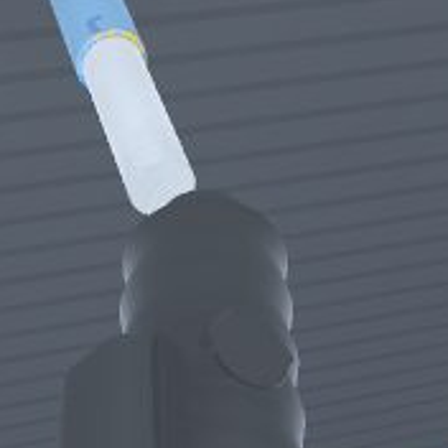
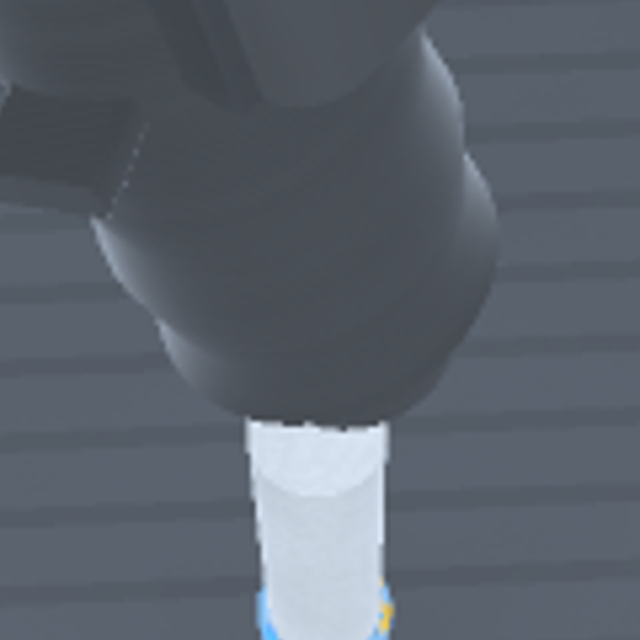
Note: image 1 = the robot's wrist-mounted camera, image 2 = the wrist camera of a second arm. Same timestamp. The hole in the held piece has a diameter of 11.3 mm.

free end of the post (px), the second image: (316, 432)
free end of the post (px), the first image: (162, 188)
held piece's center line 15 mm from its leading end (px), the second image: (299, 215)
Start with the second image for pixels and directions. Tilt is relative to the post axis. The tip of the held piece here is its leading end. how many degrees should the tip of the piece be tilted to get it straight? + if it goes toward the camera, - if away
-4°
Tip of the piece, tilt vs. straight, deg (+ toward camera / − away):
4°
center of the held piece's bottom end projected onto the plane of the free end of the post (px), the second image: (360, 419)
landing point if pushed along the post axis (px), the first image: (183, 180)
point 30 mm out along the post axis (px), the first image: (215, 317)
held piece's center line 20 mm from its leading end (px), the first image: (206, 313)
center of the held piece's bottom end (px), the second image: (360, 341)
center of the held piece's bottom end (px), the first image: (204, 228)
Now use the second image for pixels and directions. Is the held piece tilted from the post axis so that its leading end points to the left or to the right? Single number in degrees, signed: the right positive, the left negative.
+16
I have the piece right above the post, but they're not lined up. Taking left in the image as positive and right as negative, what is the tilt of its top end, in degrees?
16°
